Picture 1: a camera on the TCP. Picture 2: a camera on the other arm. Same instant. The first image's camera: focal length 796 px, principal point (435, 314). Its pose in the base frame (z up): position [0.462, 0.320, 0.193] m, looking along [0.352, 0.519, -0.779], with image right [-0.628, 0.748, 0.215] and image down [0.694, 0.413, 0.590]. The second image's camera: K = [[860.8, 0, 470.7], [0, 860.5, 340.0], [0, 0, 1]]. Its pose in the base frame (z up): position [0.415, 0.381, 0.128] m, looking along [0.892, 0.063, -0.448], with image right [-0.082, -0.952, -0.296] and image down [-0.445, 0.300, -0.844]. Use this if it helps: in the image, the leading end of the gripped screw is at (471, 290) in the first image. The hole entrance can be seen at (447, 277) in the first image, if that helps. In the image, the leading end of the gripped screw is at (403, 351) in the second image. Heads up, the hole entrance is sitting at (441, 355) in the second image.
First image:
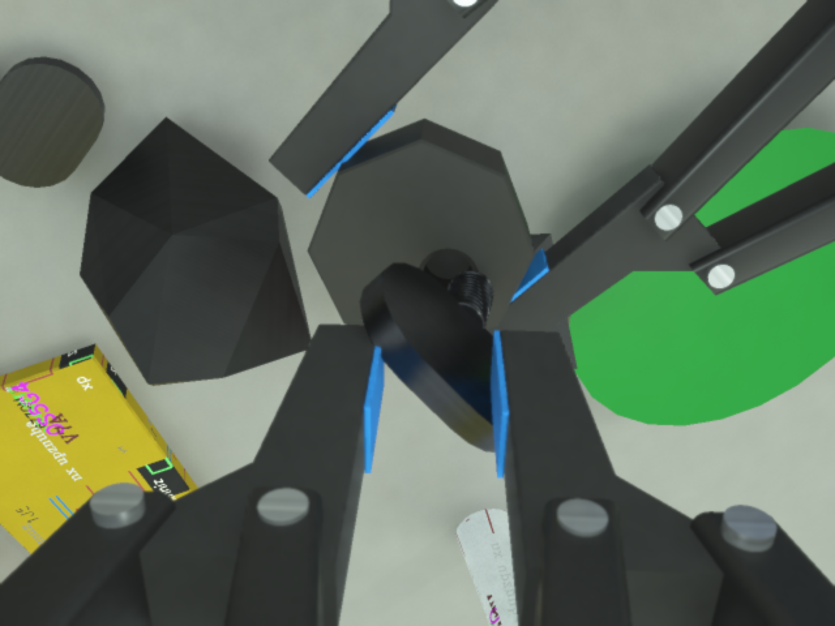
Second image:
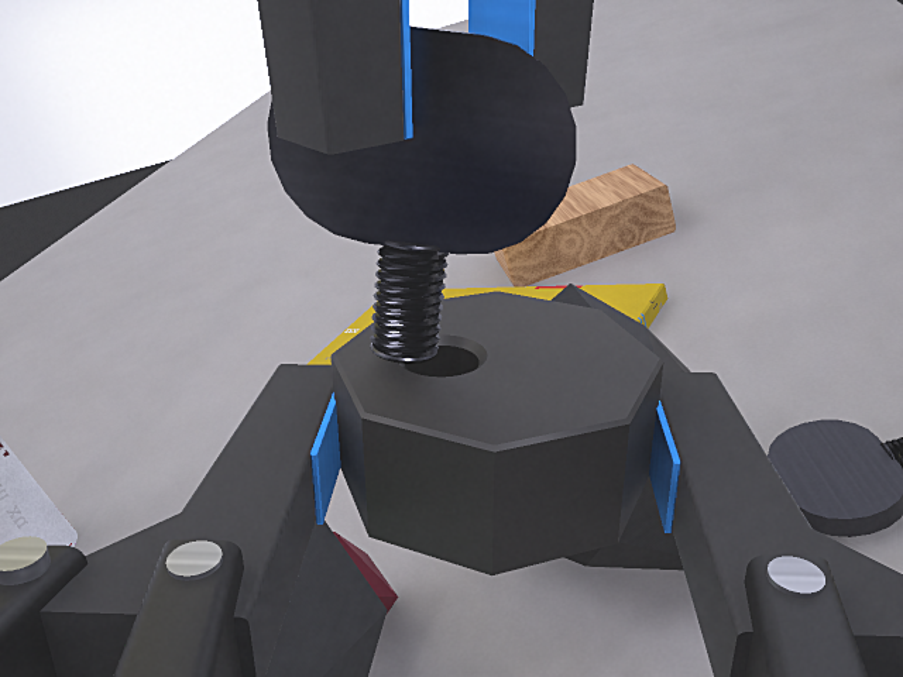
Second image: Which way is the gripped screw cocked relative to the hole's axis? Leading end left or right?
left

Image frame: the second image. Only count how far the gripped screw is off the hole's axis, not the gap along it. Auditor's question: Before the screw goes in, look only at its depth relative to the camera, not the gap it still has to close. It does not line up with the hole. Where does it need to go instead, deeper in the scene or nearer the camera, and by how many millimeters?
Deeper in the scene, 1.1 mm

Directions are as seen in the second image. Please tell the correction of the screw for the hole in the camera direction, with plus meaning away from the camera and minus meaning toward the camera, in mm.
+1.1 mm

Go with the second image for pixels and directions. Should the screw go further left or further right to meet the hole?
right

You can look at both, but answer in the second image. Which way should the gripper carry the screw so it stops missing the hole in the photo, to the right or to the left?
It should carry it to the right.

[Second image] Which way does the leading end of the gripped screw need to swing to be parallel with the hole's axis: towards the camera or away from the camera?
away

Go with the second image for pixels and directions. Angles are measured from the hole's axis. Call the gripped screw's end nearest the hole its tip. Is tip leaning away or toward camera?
toward
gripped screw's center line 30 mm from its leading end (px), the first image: (443, 377)
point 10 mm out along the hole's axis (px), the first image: (447, 301)
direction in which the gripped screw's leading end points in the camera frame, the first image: [0.17, -0.43, 0.89]
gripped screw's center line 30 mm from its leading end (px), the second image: (429, 81)
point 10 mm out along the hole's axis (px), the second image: (440, 275)
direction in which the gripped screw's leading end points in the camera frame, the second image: [-0.12, 0.93, 0.35]
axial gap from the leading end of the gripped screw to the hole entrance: 1.2 mm
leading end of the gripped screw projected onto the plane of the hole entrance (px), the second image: (404, 360)
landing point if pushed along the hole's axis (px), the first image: (471, 288)
